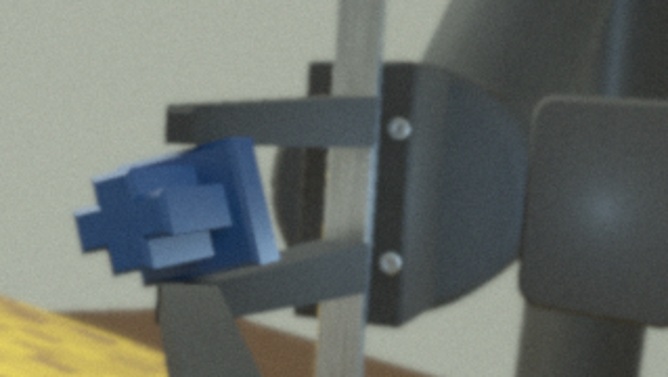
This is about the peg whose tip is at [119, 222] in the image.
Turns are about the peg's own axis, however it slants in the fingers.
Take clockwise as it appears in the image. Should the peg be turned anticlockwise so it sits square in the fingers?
no

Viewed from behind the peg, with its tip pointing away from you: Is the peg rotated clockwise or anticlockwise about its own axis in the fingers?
clockwise

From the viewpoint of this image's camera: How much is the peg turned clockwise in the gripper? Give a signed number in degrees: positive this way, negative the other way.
-17

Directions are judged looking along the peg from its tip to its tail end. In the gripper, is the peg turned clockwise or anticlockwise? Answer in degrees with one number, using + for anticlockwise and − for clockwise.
17

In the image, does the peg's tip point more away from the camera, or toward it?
toward
